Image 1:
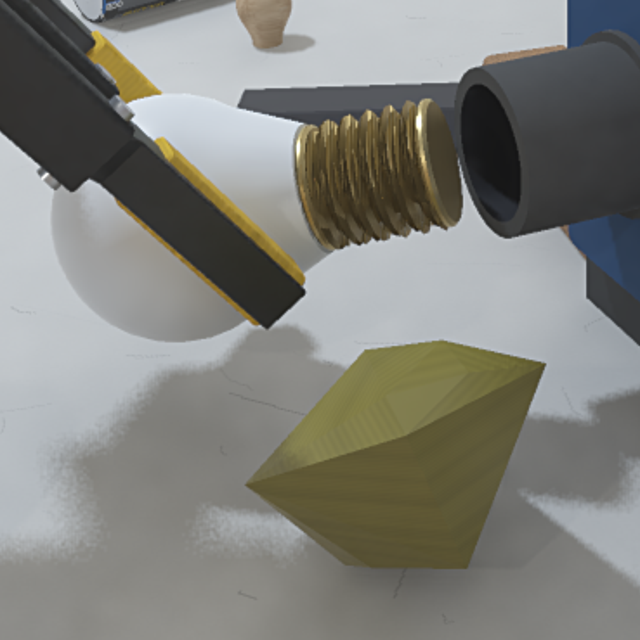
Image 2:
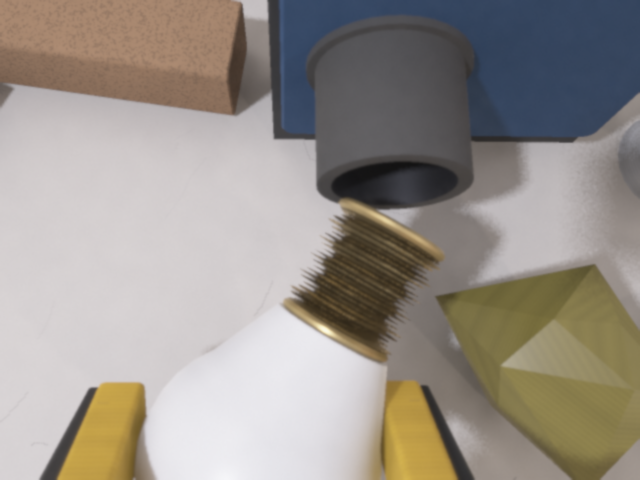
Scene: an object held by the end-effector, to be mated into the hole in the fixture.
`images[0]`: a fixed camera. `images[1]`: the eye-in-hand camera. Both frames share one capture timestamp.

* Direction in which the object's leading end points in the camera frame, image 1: [0.92, -0.20, -0.33]
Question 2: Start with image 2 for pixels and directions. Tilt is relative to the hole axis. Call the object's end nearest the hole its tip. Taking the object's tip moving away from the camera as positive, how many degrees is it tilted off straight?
-10°
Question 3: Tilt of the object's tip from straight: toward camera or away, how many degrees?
Toward, 10°
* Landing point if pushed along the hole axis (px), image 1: (488, 152)
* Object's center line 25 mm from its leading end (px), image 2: (335, 329)
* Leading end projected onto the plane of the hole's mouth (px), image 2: (392, 185)
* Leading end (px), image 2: (393, 226)
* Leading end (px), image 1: (444, 161)
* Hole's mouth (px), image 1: (489, 153)
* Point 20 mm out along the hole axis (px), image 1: (392, 174)
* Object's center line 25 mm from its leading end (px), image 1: (321, 187)
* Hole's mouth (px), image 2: (394, 185)
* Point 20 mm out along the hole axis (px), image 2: (398, 276)
